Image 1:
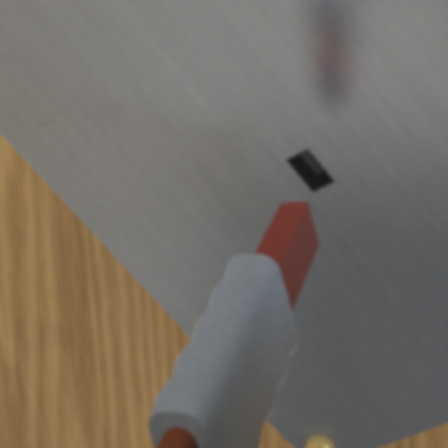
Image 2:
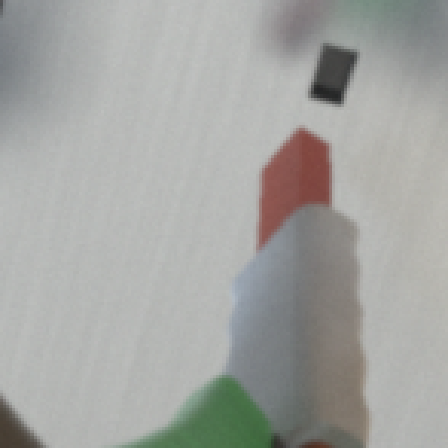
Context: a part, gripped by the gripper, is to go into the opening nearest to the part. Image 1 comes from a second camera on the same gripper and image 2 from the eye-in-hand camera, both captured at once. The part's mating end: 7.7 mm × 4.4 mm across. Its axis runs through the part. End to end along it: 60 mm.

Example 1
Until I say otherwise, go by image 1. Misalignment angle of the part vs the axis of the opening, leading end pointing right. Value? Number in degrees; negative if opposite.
+7.6
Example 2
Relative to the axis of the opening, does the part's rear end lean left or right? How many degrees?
7.6 degrees left
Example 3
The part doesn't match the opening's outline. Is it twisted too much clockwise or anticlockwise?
clockwise
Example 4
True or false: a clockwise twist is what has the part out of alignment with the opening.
True
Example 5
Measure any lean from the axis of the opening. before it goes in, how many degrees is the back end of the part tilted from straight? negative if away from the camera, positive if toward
+3.6°
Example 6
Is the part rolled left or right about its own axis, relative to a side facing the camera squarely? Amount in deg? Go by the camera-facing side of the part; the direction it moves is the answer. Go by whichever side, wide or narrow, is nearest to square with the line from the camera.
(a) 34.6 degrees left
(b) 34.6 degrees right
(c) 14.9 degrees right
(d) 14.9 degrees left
a
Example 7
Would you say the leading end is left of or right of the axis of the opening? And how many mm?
0.3 mm right
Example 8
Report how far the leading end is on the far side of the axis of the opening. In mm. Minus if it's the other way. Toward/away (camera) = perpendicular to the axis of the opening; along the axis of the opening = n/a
-5.0
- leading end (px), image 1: (300, 222)
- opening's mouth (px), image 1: (310, 171)
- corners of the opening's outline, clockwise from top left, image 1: (286, 160), (307, 149), (334, 181), (313, 192)
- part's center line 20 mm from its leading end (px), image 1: (260, 311)
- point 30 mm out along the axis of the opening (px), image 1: (280, 301)
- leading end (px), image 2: (296, 155)
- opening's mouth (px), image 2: (333, 74)
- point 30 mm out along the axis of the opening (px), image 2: (336, 187)
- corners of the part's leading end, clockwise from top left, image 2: (300, 123), (330, 142), (292, 186), (261, 167)
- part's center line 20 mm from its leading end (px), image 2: (294, 272)
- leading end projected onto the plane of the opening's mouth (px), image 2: (298, 89)
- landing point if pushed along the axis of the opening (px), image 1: (317, 148)
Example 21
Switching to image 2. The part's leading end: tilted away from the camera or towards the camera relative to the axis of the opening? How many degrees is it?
8.4 degrees towards
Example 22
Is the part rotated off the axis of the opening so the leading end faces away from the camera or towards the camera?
towards
